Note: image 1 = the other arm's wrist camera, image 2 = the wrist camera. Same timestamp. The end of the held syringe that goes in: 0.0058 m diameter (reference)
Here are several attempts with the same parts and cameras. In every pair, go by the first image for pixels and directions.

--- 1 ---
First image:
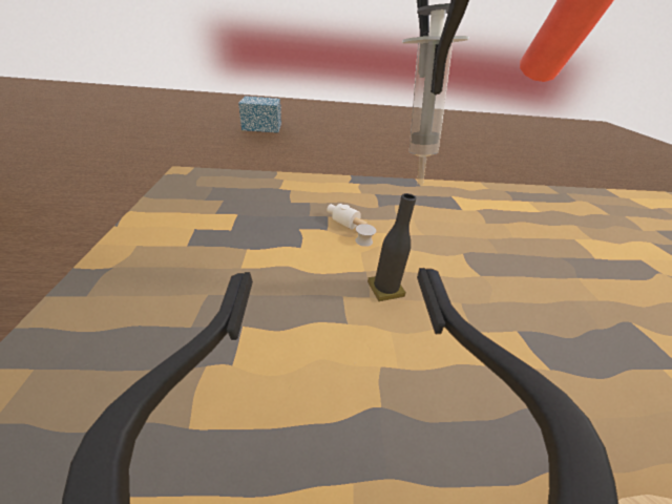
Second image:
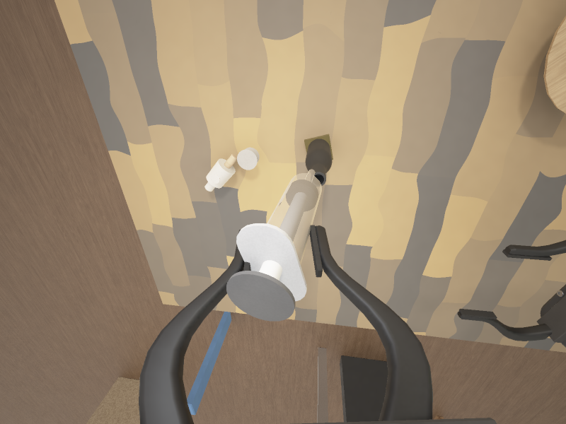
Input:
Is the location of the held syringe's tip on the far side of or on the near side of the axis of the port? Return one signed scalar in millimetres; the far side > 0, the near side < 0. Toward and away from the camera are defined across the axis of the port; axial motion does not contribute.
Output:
7.8

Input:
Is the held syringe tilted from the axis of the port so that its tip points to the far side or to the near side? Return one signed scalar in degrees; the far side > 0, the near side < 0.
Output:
-5

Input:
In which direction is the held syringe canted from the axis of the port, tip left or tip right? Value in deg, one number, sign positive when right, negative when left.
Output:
9
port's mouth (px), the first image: (408, 196)

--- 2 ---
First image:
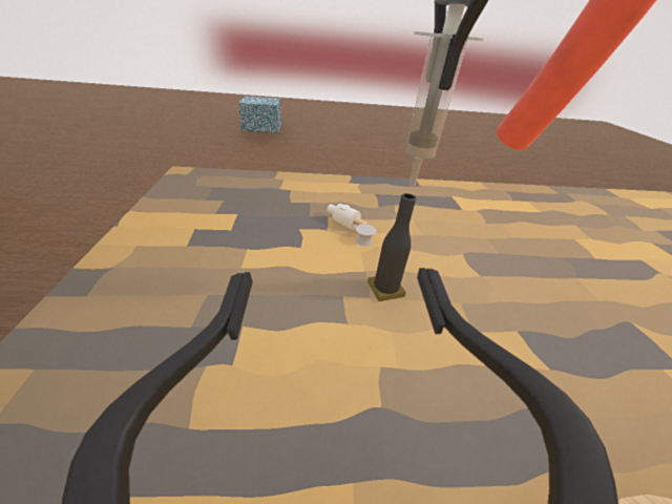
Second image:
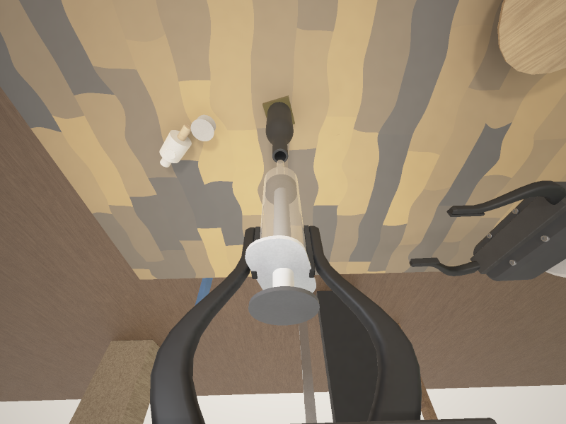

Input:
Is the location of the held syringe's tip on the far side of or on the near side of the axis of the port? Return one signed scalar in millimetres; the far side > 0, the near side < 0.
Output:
0.0

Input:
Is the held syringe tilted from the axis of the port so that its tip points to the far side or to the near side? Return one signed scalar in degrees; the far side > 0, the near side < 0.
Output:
0

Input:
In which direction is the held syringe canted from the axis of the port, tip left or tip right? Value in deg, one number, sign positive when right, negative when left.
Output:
0
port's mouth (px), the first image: (408, 196)
